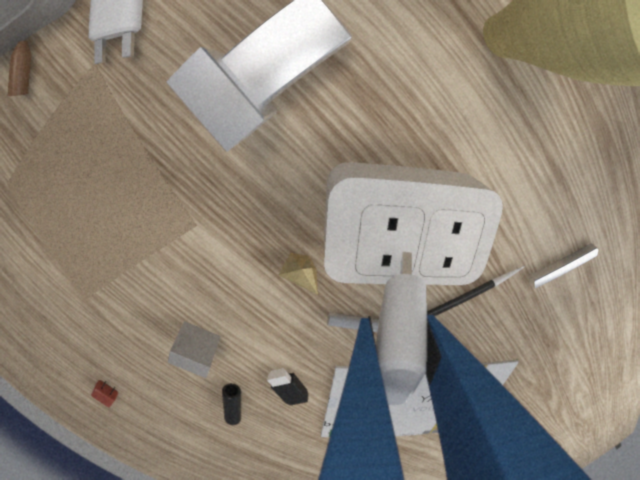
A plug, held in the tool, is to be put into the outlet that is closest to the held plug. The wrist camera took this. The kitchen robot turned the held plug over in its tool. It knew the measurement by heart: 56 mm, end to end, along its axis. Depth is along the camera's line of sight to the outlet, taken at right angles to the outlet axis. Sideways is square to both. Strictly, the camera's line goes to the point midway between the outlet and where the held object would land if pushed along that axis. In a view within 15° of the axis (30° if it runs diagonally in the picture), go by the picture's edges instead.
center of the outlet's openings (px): (389, 243)
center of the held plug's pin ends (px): (402, 274)
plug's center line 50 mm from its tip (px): (396, 375)
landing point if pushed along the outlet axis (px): (389, 242)
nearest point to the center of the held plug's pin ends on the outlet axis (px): (402, 274)
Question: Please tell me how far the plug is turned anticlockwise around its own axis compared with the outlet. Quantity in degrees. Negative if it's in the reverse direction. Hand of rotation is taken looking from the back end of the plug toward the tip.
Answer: 3
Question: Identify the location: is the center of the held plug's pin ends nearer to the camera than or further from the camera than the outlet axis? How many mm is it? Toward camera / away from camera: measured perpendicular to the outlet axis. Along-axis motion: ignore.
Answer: 0 mm
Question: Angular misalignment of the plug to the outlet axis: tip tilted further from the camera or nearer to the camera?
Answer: nearer
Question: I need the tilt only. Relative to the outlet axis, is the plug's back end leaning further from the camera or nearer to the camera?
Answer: further
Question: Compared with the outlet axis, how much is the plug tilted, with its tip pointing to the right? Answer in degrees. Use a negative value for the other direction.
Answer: 17
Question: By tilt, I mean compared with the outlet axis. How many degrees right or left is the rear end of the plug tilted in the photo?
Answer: 17° left.
